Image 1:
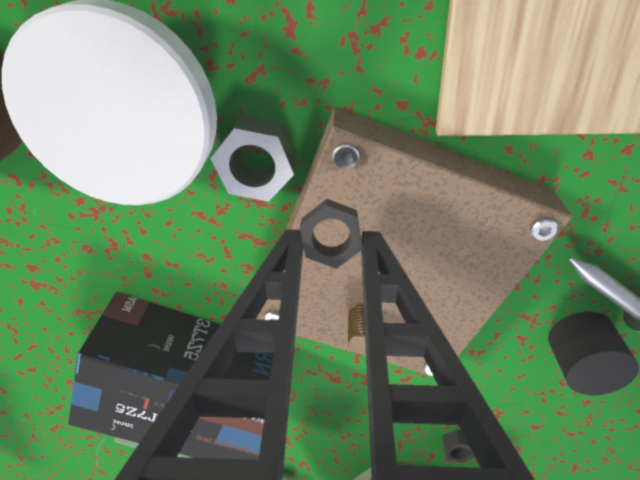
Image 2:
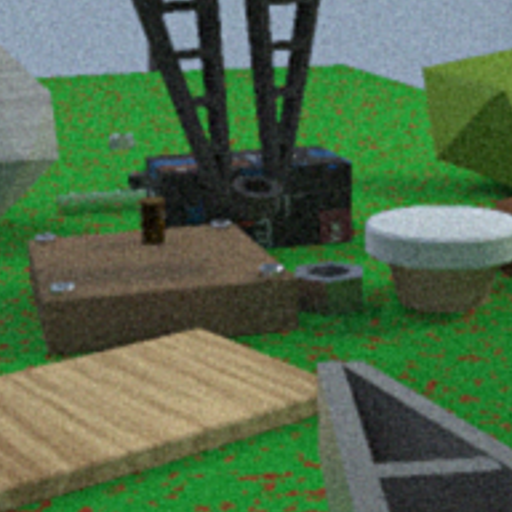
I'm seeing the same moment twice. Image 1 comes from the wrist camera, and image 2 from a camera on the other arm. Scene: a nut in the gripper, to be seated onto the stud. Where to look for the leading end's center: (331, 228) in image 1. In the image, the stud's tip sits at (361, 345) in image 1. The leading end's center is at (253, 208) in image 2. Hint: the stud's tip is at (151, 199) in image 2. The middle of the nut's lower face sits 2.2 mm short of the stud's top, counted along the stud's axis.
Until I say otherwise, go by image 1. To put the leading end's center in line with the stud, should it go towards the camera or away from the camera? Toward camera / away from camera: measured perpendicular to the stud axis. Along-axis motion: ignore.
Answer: Away
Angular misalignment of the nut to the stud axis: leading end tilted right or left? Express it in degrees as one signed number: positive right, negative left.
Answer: -2
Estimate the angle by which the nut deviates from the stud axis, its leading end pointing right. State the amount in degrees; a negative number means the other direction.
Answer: -2
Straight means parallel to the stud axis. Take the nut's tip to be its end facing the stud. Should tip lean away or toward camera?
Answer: toward
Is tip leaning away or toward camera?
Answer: away
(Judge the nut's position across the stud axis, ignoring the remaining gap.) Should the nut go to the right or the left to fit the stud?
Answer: It should go to the right.
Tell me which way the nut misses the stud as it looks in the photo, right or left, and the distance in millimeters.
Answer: Left, 8 millimeters
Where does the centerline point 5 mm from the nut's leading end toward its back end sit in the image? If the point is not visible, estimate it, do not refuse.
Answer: (331, 235)
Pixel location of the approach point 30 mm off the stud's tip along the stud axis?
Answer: (363, 442)
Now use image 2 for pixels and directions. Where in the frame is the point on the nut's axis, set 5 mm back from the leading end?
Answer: (256, 192)
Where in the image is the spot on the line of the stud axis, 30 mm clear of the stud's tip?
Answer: (147, 100)
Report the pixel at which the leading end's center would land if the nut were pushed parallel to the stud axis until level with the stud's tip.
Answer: (254, 216)
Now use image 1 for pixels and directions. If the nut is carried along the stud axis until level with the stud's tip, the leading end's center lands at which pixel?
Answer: (331, 223)
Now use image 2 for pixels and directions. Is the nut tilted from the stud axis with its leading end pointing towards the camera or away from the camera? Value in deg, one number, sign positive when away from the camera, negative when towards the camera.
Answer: 15
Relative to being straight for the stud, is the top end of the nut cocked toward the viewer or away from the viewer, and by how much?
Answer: Toward the viewer, 15°
